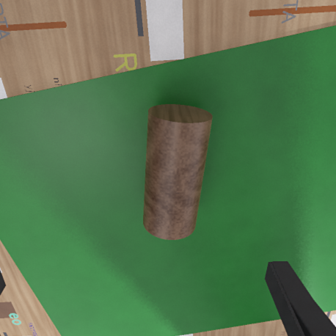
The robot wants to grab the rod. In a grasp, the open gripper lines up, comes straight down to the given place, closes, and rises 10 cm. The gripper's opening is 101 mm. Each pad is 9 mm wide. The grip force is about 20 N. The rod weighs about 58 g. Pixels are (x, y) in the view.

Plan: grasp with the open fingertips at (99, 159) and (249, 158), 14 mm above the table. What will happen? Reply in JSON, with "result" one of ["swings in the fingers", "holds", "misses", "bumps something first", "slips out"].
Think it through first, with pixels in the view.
Way in: clear.
The fingers overlap it by 25 mm from their tips.
Width at the pads: 39 mm
Once gripped, the pads press on it about 5° from head-on.
Weight: about 58 g
Center of mass: (174, 172), 8 mm horizontally from the middle of where it's gripped
The pads can hold that.
Answer: {"result": "holds"}
